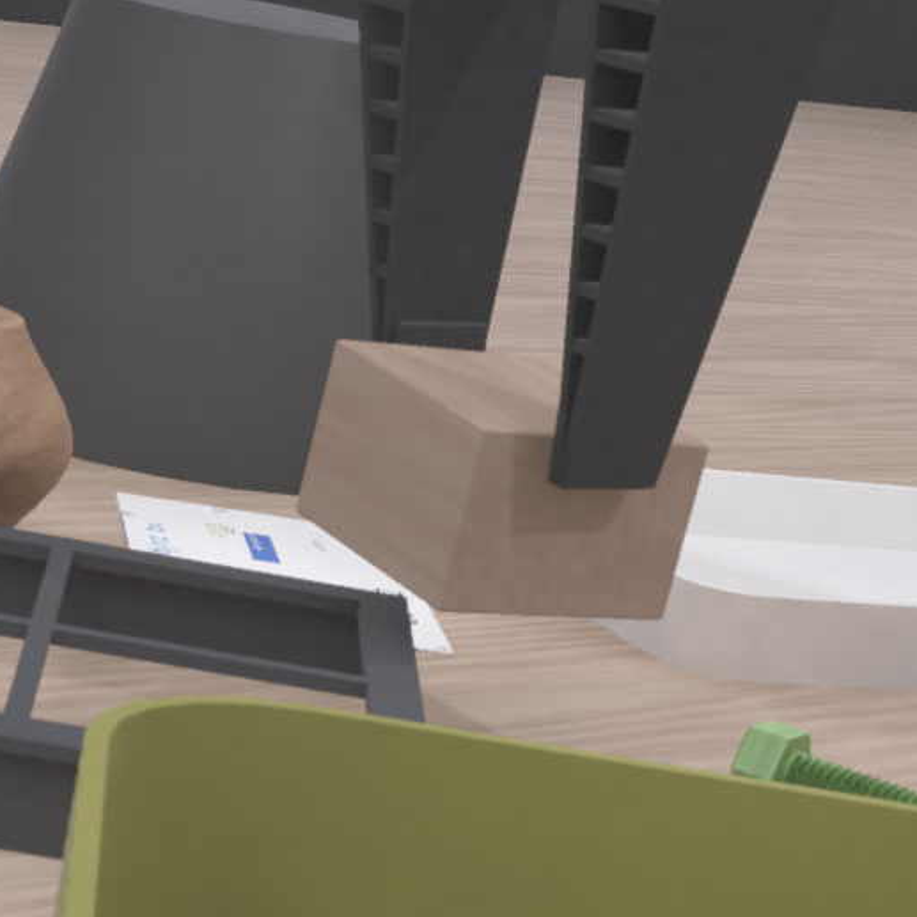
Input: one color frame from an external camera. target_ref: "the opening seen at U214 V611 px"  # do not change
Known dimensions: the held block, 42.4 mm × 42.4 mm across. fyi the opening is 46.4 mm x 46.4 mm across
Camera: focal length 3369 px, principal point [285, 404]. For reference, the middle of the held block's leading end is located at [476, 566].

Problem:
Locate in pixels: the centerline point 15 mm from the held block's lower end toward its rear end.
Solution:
[499, 475]
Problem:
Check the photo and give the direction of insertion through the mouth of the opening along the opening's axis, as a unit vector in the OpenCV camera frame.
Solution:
[-0.18, 0.97, 0.18]
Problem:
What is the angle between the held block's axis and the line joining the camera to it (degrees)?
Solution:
74
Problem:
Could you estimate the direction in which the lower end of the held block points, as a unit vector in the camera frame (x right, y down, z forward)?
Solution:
[-0.23, 0.94, 0.24]
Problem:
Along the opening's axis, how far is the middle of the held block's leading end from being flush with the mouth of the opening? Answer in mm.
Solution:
11.5 mm
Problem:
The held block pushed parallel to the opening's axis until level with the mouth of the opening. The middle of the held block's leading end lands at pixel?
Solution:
[462, 636]
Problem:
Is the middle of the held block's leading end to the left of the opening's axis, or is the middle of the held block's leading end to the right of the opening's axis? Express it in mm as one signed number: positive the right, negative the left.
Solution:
+38.4
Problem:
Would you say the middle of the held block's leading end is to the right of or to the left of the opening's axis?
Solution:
right
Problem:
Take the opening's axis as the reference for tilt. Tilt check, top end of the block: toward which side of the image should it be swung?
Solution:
Left
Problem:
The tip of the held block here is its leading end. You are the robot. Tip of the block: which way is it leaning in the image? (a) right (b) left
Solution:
b
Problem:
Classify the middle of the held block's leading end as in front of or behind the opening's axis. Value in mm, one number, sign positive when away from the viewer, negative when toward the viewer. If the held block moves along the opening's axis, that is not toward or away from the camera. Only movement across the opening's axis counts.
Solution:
+13.7
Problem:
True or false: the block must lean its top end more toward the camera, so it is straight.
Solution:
False
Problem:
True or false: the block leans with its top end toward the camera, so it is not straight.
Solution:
True
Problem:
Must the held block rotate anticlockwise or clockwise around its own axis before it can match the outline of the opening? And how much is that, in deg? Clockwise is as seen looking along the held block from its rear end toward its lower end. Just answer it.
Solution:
31° clockwise
